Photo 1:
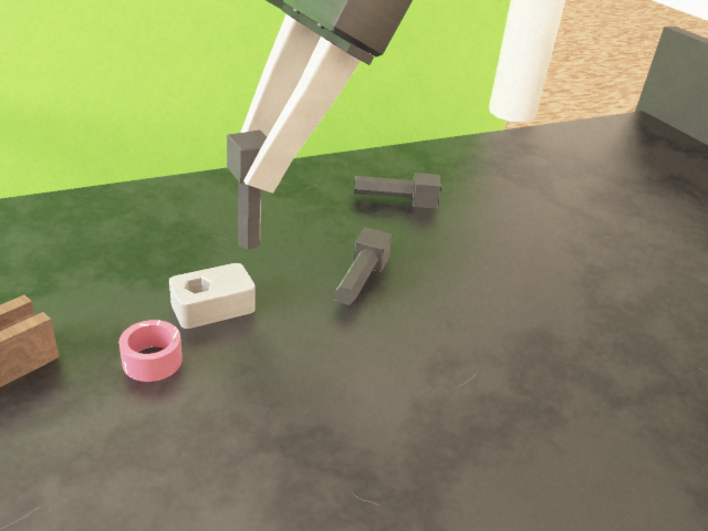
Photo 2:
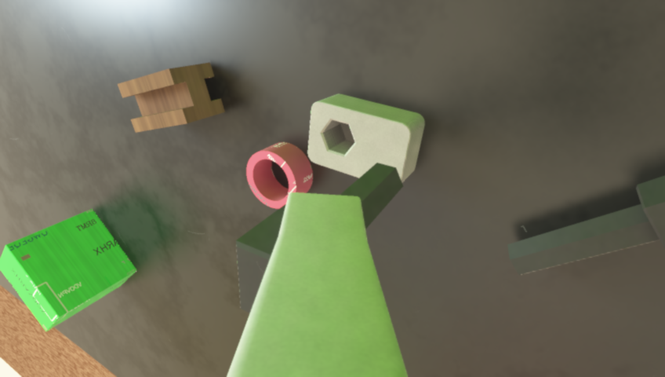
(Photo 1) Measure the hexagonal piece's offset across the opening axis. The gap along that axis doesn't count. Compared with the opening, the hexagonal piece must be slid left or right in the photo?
Left

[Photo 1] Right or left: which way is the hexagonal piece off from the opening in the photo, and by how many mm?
Right, 38 mm

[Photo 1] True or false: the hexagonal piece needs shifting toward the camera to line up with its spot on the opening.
True
